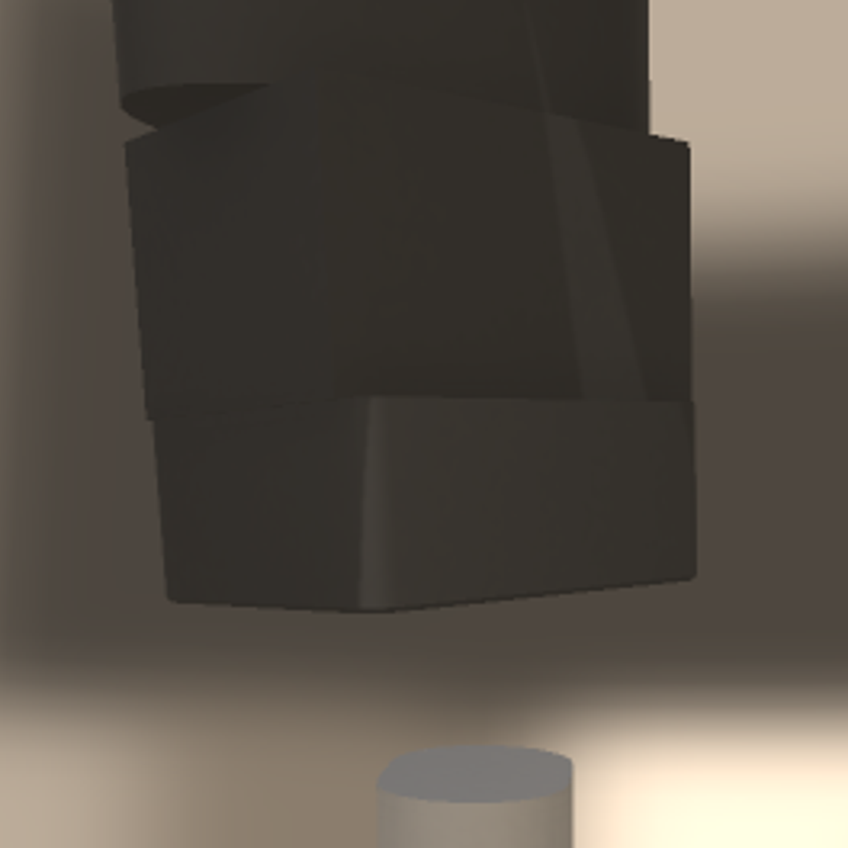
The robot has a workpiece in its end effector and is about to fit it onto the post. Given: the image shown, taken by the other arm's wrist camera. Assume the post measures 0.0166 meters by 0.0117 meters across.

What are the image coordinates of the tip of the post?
[477, 771]
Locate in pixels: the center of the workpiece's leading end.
[435, 590]
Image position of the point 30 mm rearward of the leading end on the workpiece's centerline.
[411, 58]
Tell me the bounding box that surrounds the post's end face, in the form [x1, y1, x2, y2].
[377, 745, 573, 802]
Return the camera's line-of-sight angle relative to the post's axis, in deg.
78°
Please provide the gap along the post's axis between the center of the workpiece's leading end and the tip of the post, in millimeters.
11 mm
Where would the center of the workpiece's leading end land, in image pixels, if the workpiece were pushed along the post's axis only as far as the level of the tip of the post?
[435, 771]
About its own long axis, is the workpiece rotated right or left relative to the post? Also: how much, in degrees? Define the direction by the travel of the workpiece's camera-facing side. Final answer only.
left, 41°
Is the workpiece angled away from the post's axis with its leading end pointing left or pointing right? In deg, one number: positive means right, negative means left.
2
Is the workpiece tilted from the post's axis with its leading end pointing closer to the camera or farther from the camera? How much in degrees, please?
closer, 2°
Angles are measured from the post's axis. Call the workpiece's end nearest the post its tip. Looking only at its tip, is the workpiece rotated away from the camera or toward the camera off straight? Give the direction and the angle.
Toward the camera, 2°
